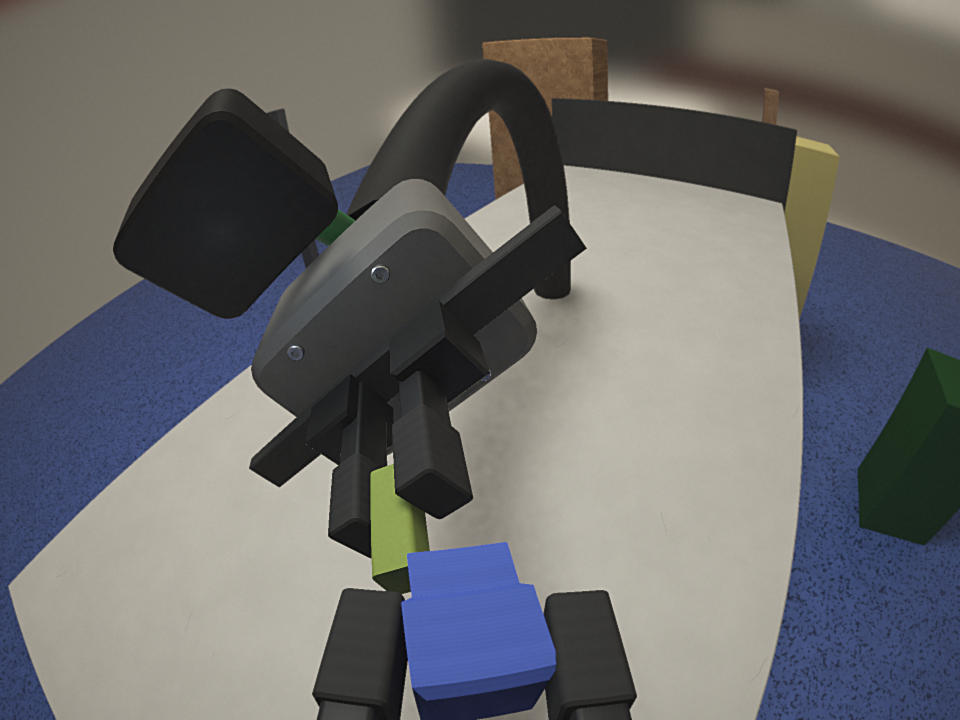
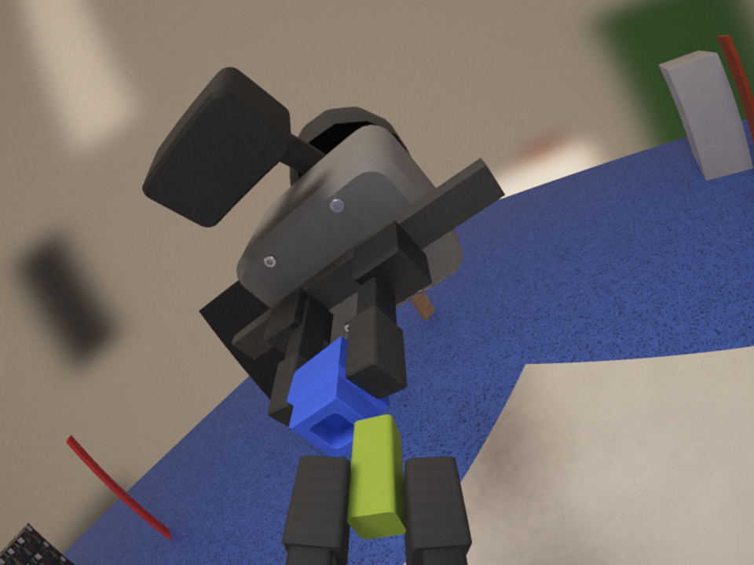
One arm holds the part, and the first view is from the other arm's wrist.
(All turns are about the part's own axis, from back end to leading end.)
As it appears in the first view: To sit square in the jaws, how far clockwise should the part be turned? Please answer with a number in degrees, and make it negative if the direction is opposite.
-18
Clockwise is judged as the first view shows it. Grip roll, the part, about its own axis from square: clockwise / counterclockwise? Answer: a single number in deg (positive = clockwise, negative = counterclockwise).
18
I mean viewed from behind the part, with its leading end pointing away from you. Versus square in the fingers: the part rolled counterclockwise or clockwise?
counterclockwise
